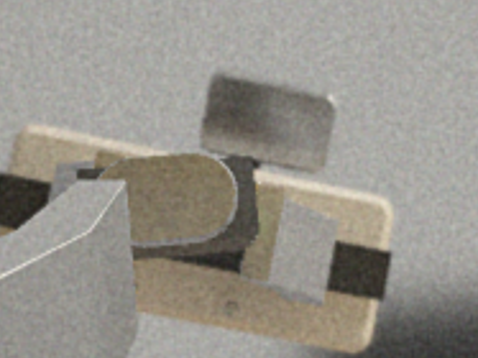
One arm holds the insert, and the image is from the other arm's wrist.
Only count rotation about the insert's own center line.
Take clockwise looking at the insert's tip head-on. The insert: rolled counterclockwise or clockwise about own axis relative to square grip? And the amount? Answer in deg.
counterclockwise, 17°
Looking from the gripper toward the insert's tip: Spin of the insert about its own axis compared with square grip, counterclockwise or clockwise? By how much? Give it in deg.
clockwise, 17°
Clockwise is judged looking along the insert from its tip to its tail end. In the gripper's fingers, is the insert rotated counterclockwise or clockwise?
counterclockwise
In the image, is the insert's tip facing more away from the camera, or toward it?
toward
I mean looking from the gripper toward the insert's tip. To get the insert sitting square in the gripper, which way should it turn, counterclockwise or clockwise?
counterclockwise
